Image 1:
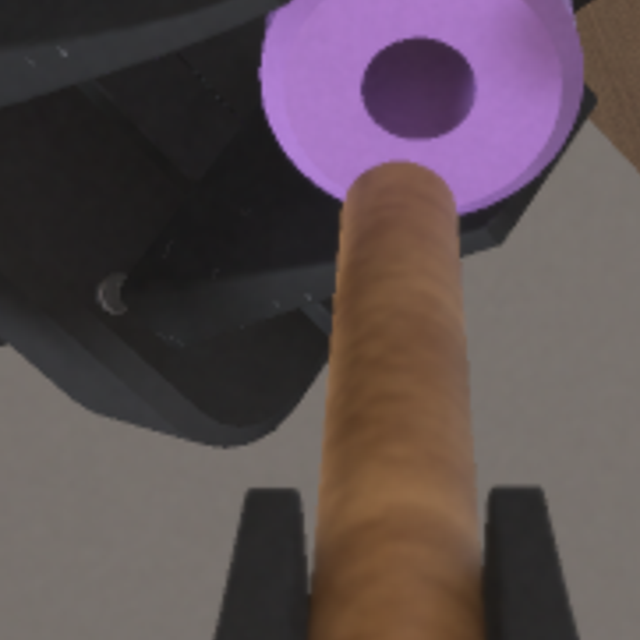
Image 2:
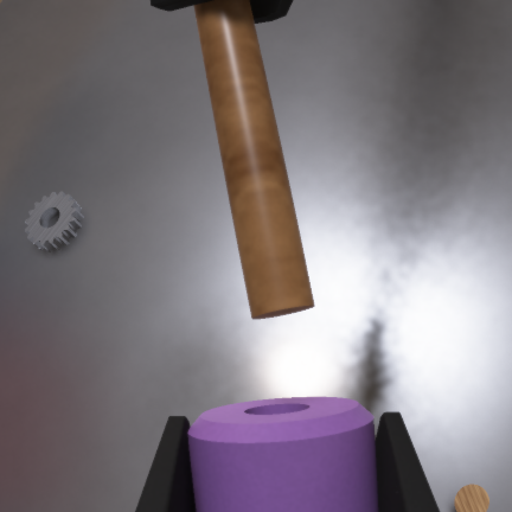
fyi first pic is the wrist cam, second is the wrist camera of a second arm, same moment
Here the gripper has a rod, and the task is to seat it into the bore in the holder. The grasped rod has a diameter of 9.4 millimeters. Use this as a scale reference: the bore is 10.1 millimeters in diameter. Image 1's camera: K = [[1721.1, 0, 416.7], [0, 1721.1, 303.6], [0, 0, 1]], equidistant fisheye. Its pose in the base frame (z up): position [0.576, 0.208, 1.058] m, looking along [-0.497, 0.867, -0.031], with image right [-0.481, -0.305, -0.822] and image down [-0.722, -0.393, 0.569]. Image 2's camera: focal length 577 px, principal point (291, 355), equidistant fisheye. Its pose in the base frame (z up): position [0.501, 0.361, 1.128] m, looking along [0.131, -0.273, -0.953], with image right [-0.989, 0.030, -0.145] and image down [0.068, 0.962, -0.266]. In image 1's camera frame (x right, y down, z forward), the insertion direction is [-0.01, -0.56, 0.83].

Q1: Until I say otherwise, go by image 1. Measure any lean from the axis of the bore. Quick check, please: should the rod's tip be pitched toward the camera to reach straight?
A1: Yes
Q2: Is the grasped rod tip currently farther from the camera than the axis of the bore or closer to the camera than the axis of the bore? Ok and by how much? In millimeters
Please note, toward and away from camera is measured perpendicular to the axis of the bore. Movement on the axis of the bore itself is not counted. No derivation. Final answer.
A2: Farther, 4.0 mm
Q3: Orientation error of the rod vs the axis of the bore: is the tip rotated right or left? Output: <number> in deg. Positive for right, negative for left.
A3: 0
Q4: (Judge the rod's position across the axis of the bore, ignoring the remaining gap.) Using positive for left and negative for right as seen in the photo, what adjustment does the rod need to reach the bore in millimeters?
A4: -1.9 mm
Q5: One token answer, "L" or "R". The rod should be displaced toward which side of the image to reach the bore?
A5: R
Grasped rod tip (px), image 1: (399, 214)
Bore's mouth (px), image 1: (418, 89)
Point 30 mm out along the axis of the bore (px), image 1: (425, 277)
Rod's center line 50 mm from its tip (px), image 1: (397, 564)
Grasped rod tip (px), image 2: (283, 312)
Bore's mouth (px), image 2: (277, 408)
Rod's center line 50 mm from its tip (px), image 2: (225, 22)
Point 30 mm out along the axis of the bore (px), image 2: (262, 214)
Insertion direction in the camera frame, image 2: [0.08, 1.00, 0.06]
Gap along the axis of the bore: 14.6 mm
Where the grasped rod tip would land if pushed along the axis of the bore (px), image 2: (291, 411)
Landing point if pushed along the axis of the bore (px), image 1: (398, 129)
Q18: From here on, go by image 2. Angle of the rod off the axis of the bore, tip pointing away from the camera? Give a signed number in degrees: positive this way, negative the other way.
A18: -5
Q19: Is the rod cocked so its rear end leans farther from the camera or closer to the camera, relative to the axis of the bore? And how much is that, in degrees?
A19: Farther, 5°
